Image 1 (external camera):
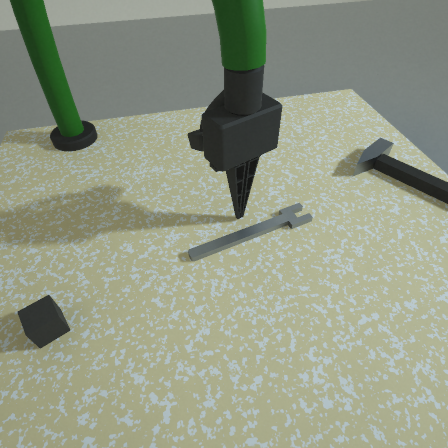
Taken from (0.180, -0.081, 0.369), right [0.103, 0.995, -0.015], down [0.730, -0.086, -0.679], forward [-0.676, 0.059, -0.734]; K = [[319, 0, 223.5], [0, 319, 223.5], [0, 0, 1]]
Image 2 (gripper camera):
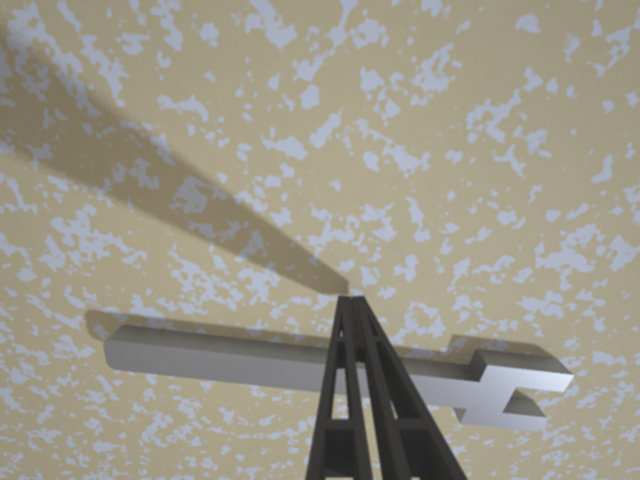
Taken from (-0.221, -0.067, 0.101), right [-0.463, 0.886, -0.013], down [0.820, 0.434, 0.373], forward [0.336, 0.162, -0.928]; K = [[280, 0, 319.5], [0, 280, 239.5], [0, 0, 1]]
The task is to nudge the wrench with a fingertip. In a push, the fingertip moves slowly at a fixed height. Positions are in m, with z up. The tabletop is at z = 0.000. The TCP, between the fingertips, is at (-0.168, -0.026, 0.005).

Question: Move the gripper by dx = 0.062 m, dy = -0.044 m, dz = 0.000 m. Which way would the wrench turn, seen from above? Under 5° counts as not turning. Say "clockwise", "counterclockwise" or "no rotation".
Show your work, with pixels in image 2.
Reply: The push goes from (350, 302) to (198, 366).
In image 2, it goes mostly left.
The center of mass is at (356, 373).
The push's line passes above the center of mass.
Pushing left, above the center of mass, turns it counterclockwise.
Answer: counterclockwise
